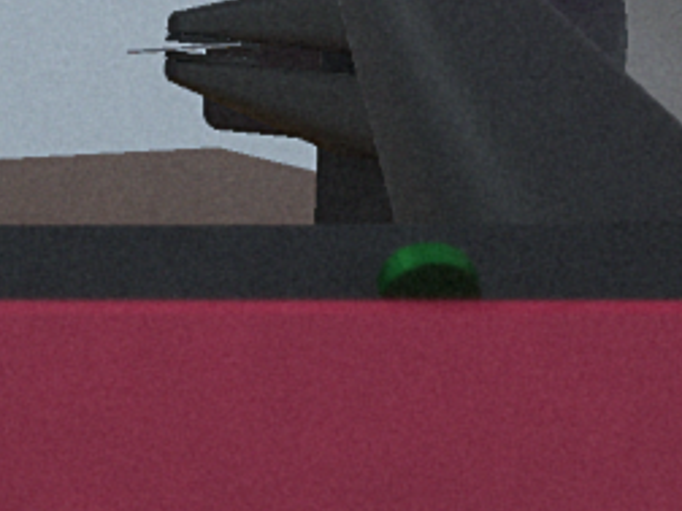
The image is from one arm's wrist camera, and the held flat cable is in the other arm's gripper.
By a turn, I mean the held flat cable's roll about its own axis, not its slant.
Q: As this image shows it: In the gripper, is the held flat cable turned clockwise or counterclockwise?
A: Counterclockwise
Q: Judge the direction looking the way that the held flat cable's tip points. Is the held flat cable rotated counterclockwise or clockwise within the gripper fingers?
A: Clockwise
